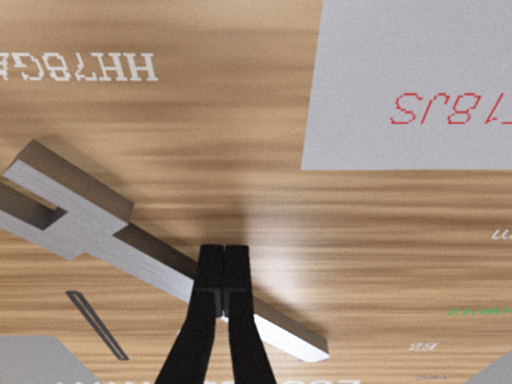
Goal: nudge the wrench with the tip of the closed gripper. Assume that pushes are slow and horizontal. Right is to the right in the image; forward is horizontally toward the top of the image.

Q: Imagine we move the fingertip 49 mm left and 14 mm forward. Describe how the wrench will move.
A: It slides, and turns counterclockwise by about 15° (seen from above).
